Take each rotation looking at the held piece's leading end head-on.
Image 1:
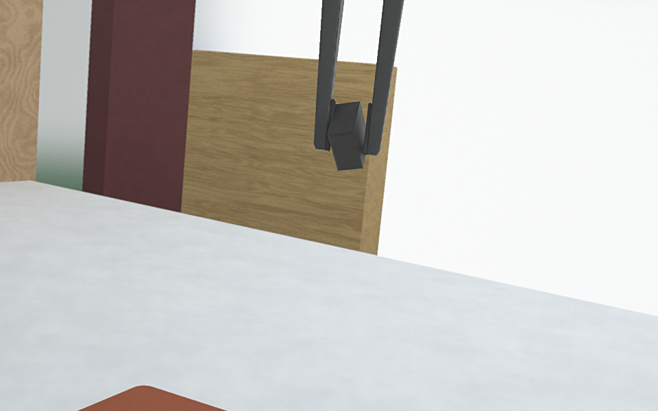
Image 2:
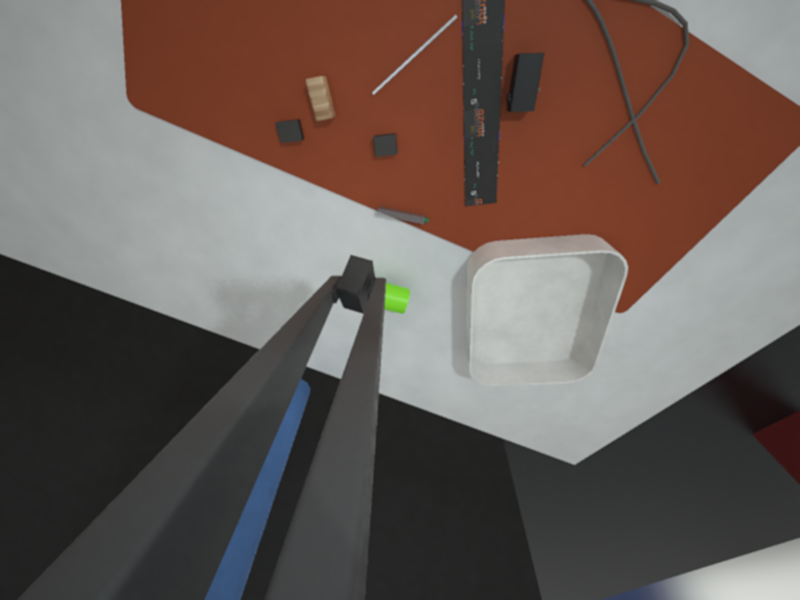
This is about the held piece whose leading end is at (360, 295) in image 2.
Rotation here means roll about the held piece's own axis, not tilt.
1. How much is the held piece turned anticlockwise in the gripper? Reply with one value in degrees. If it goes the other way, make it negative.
14.4
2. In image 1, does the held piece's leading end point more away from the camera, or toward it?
toward
